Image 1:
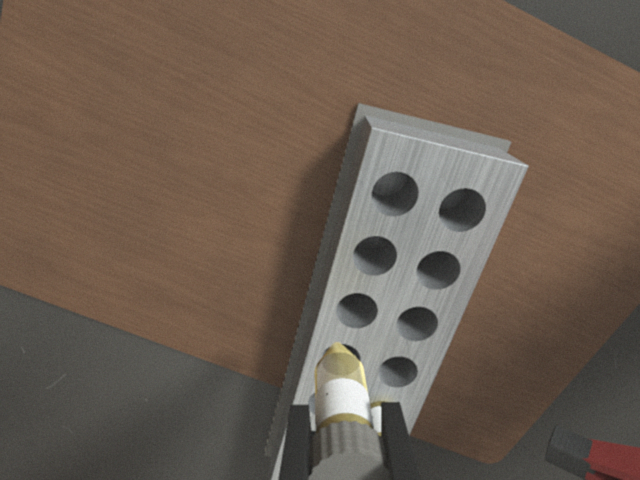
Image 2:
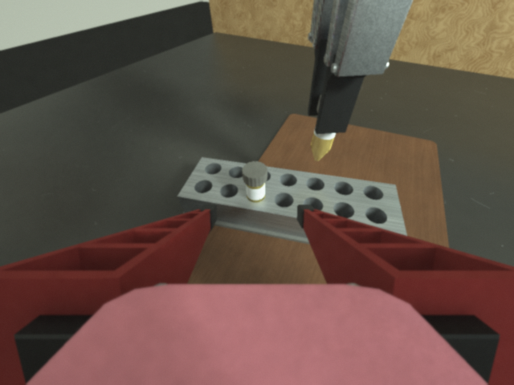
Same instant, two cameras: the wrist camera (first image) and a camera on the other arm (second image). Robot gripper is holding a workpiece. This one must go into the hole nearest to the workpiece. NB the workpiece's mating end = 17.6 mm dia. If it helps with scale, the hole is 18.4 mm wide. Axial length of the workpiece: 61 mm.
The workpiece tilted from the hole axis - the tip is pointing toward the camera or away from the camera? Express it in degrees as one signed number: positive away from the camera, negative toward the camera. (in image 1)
2
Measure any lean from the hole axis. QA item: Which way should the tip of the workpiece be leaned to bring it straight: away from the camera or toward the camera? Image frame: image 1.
The tip should be leaned 2° toward the camera.
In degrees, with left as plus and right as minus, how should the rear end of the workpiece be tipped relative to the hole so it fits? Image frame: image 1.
+2°
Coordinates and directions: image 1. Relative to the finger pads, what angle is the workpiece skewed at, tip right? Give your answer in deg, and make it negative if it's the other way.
-2
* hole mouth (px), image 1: x=356, y=311
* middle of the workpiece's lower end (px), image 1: x=336, y=346
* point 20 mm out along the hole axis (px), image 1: x=360, y=338
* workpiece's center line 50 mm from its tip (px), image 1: x=346, y=449
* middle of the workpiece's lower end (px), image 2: x=316, y=159
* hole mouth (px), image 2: x=315, y=183
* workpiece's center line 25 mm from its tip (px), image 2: x=323, y=138
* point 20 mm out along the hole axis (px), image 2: x=318, y=169
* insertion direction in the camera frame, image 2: [0.03, 0.66, 0.75]
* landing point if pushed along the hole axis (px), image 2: x=312, y=177
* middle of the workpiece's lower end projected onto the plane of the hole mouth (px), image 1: x=335, y=312
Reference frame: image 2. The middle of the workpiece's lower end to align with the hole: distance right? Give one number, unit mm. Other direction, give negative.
3.9
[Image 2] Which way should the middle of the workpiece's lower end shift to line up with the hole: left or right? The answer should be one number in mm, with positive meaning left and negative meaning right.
-3.9
